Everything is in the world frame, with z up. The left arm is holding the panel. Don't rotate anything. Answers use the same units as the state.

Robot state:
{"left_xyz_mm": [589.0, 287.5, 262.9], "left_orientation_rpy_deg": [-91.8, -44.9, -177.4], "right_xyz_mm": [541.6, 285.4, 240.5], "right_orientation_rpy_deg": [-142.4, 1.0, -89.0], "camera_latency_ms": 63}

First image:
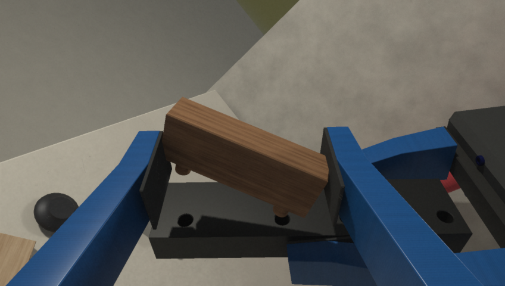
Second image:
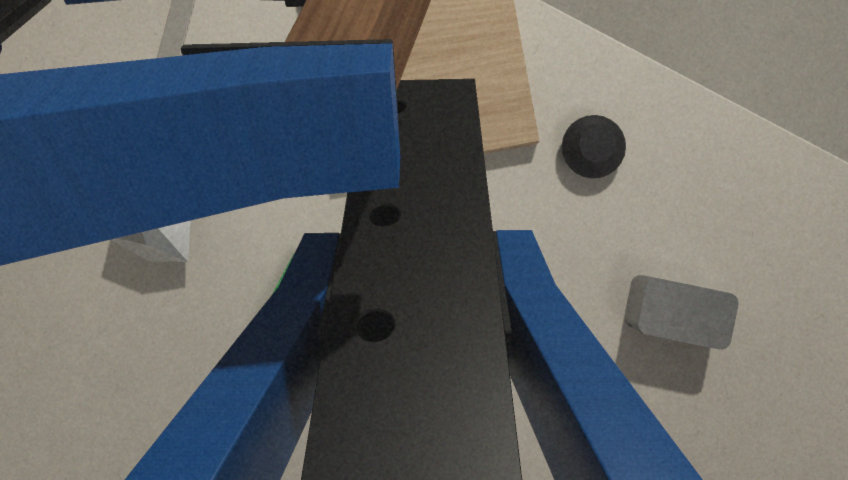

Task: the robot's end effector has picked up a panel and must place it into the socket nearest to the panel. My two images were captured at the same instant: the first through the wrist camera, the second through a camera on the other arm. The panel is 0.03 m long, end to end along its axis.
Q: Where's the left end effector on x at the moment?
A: 589.0

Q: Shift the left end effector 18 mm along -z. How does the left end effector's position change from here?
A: [0.0, 0.0, -18.0]
